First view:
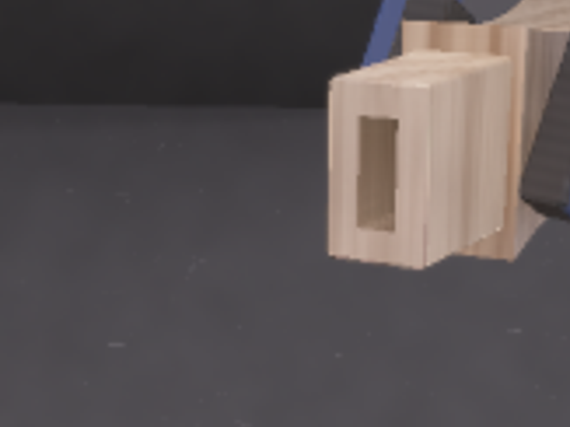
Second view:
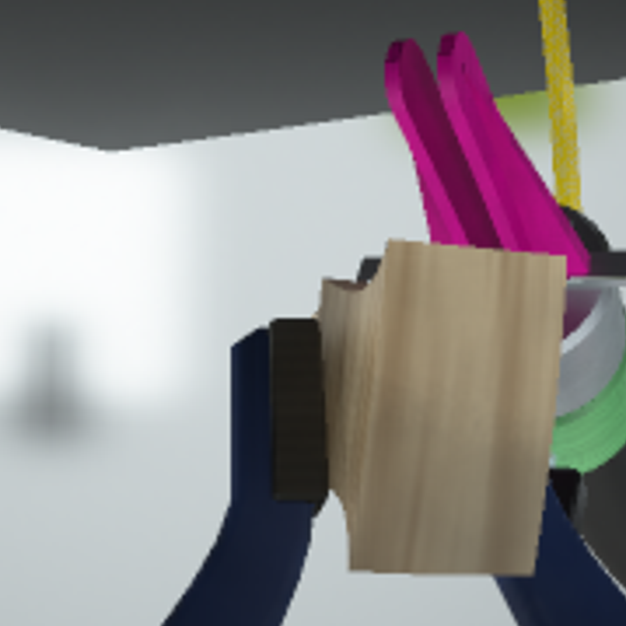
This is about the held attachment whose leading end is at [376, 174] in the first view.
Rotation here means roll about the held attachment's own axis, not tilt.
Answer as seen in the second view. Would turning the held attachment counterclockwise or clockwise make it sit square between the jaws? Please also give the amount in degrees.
Counterclockwise, 6.3°
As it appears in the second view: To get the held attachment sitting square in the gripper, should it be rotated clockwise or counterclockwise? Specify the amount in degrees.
Counterclockwise, 6.3°
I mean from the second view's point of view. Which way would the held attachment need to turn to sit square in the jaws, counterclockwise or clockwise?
Counterclockwise
